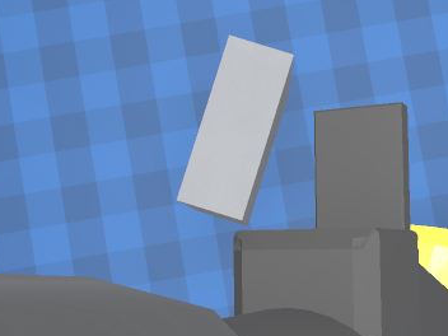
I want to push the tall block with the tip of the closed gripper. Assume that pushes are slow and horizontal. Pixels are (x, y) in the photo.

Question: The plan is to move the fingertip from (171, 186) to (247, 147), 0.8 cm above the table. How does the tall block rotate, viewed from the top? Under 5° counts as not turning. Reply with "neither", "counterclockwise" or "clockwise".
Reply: counterclockwise
